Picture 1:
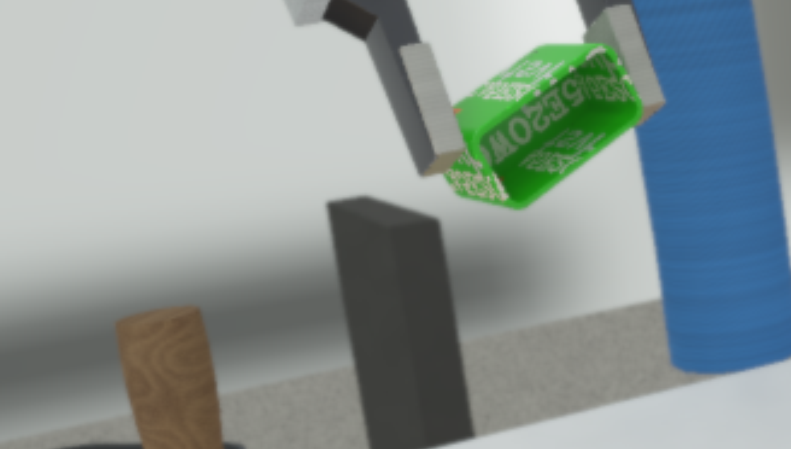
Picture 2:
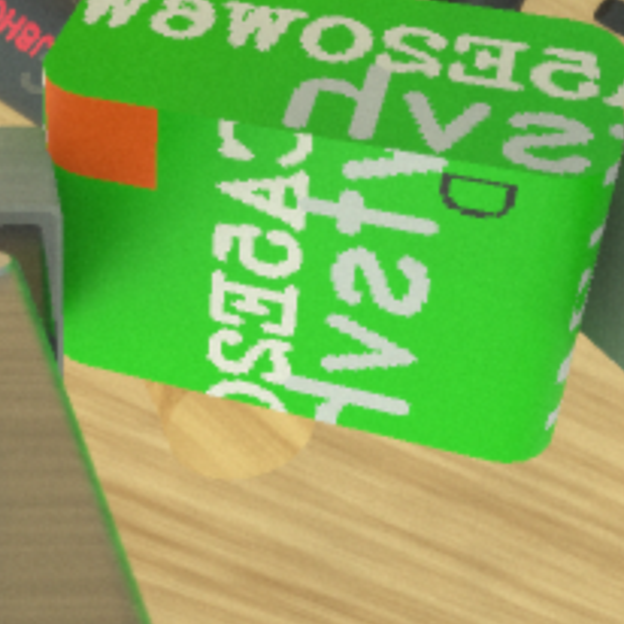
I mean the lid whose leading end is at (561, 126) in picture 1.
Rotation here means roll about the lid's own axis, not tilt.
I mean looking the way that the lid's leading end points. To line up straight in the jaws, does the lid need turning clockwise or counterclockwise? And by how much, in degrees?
22° counterclockwise
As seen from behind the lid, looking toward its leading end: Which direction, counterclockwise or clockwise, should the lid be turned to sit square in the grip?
Counterclockwise
